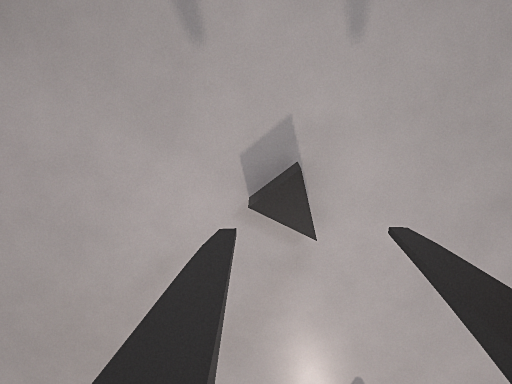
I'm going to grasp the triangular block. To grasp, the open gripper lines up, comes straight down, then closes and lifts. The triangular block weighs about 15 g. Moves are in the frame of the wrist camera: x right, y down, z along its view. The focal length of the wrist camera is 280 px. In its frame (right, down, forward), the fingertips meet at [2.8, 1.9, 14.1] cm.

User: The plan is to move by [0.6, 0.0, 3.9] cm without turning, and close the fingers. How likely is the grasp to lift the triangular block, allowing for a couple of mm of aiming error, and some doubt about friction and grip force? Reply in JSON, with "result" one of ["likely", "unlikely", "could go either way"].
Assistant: {"result": "could go either way"}

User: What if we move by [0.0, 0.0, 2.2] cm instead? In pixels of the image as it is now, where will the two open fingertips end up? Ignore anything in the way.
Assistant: [238, 225] and [369, 224]

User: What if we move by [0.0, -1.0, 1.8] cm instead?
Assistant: [238, 209] and [373, 207]

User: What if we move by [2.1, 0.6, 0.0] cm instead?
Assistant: [279, 242] and [431, 241]

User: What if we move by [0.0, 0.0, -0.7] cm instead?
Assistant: [235, 233] and [395, 231]

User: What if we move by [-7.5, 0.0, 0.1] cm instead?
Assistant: [88, 230] and [238, 229]

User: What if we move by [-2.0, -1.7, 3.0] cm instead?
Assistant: [207, 196] and [332, 194]

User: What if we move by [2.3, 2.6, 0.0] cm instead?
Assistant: [281, 283] and [433, 282]

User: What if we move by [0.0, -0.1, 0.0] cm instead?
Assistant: [236, 228] and [388, 226]
